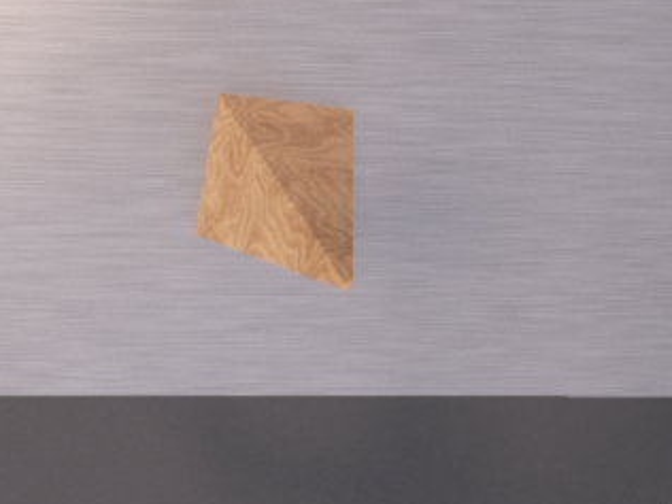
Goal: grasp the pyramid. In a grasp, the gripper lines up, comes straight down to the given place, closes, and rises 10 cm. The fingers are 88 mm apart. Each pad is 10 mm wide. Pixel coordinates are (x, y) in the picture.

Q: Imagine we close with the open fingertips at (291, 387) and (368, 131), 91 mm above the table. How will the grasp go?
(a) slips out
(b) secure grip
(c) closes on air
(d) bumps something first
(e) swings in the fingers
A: b
